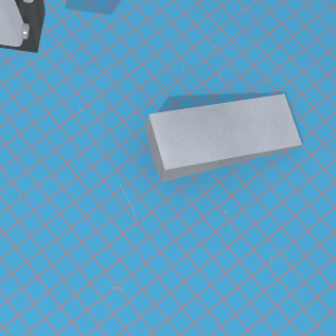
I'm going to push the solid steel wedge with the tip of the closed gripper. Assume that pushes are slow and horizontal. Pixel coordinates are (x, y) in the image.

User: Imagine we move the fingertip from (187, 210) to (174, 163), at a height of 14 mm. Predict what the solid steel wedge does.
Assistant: It slides, and turns clockwise by about 20° (seen from above).
